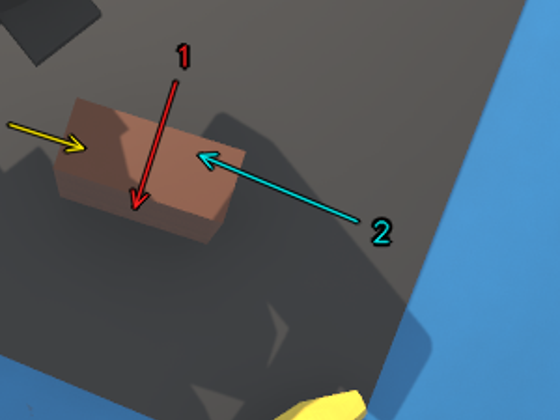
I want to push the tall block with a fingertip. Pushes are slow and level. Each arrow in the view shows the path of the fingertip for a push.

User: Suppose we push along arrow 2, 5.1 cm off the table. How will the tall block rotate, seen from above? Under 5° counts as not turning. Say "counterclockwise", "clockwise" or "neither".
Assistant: counterclockwise
